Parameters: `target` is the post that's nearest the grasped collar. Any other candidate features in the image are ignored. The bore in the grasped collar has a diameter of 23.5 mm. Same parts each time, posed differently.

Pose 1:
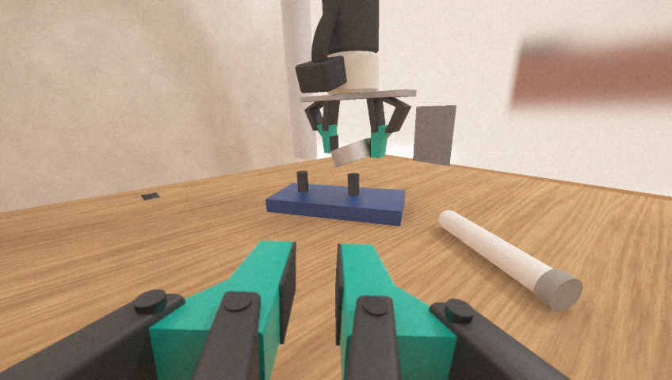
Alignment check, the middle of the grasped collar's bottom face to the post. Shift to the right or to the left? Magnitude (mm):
3.2 mm left
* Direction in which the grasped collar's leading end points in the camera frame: [0.33, 0.94, 0.09]
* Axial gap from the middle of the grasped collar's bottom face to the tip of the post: 15.2 mm

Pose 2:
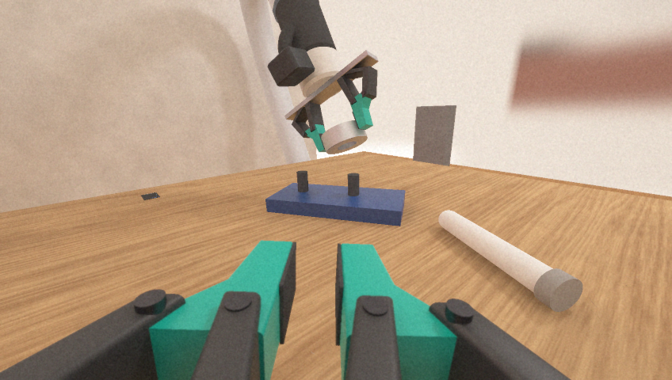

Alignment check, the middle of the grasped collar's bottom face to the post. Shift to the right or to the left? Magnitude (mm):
6.9 mm right
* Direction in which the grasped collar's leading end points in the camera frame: [0.33, 0.94, -0.10]
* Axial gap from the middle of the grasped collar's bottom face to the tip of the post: 31.4 mm

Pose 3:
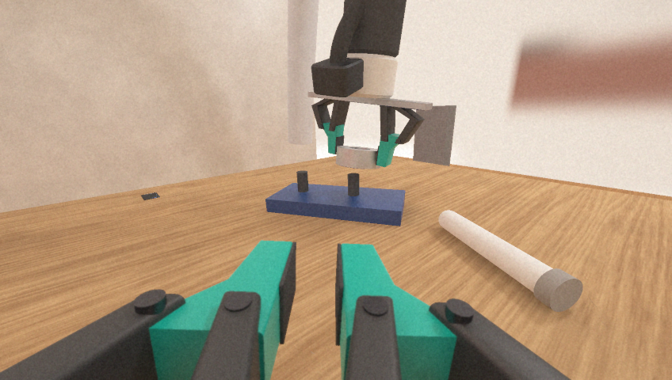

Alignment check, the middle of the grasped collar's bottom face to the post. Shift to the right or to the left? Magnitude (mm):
5.1 mm left
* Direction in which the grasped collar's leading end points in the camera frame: [-0.08, 0.97, 0.25]
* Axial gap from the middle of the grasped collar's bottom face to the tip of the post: 11.5 mm

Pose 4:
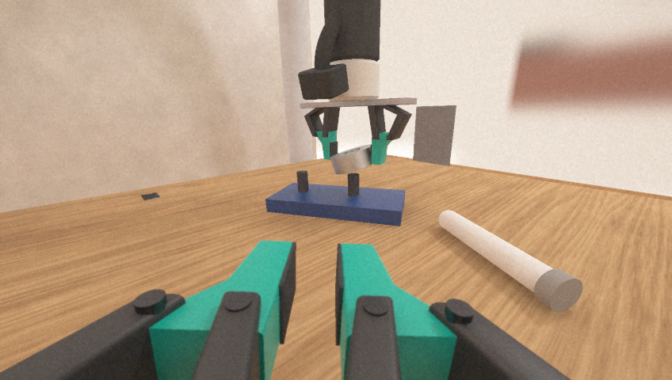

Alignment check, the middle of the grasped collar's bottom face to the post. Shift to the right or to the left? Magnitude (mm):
2.6 mm left
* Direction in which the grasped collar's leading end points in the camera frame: [0.31, 0.92, 0.24]
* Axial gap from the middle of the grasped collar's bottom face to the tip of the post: 8.0 mm

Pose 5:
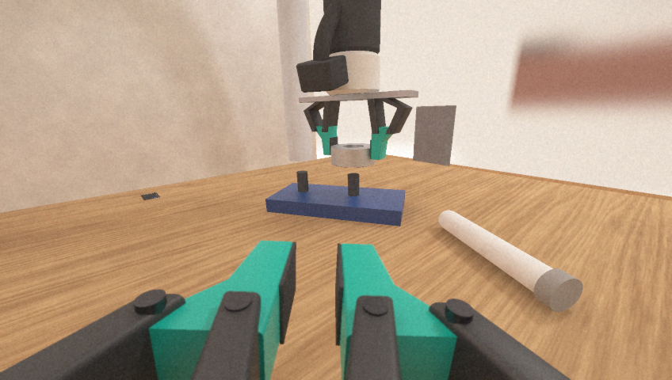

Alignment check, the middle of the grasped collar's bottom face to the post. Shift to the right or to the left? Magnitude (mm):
0.0 mm
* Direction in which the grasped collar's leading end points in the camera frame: [0.03, 0.95, 0.30]
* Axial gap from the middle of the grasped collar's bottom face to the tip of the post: 13.6 mm

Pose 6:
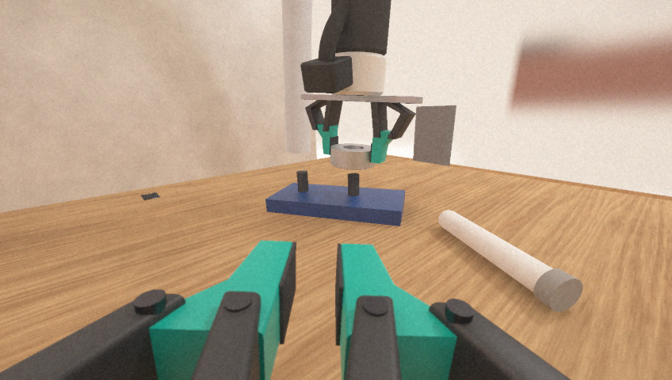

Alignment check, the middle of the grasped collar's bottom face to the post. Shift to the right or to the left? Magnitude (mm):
0.8 mm right
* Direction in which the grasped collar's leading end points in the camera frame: [-0.03, 0.94, 0.35]
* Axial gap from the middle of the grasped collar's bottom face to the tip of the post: 12.6 mm

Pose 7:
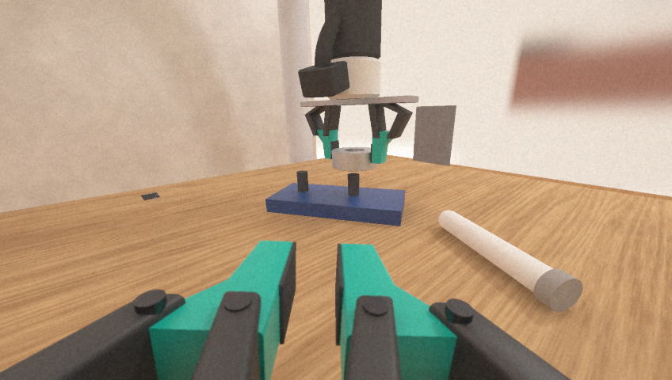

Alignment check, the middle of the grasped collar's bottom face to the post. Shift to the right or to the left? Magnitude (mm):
0.9 mm left
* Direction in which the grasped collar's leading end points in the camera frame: [0.03, 0.95, 0.30]
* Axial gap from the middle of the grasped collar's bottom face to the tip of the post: 9.1 mm

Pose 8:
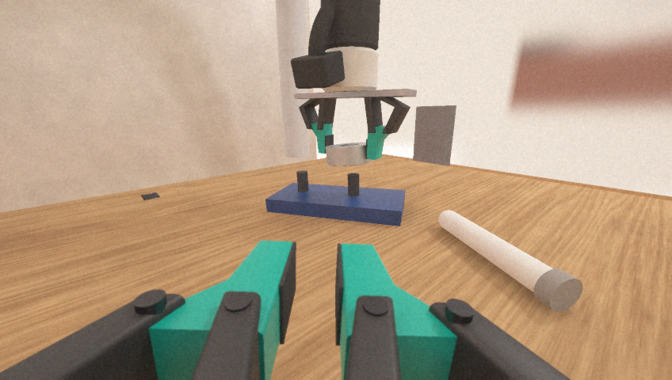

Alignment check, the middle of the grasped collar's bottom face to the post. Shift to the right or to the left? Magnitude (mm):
4.2 mm right
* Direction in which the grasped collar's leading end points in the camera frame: [0.09, 0.96, 0.26]
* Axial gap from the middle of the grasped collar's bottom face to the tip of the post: 15.9 mm
